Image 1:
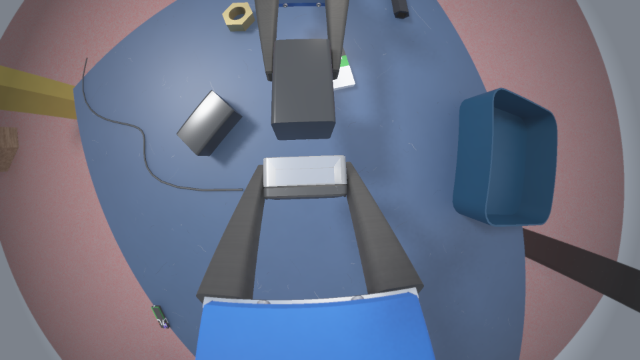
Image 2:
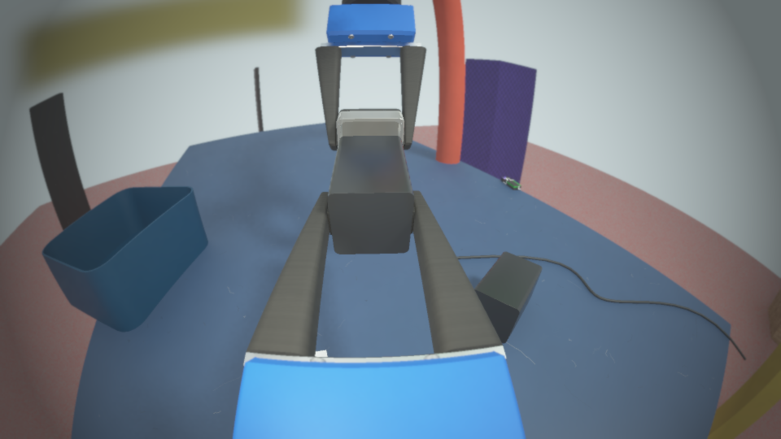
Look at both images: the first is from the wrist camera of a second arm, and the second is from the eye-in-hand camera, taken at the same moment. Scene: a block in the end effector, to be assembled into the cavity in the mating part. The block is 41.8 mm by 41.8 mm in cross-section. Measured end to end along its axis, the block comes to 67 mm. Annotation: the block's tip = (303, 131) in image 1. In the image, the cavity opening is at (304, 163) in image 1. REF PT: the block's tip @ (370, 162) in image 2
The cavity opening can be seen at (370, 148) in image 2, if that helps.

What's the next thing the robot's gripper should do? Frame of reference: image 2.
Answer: It's lined up and straight, so slide it straight in.

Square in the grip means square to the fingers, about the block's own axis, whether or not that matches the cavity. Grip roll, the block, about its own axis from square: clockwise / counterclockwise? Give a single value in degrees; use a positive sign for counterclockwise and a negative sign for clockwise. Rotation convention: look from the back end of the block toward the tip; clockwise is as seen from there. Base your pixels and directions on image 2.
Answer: 0.0
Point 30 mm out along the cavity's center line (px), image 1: (303, 122)
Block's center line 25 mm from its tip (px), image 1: (302, 100)
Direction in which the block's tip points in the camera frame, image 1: [0.04, 0.99, -0.10]
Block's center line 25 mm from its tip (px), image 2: (370, 182)
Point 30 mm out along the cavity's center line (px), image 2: (370, 167)
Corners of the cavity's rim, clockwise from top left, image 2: (339, 122), (400, 121), (398, 173), (342, 173)
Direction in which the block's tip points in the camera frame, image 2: [-0.06, -0.64, 0.76]
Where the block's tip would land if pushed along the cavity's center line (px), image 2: (370, 148)
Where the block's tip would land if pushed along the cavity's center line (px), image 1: (304, 163)

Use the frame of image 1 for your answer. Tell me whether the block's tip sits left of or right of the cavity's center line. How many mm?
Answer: 0 mm
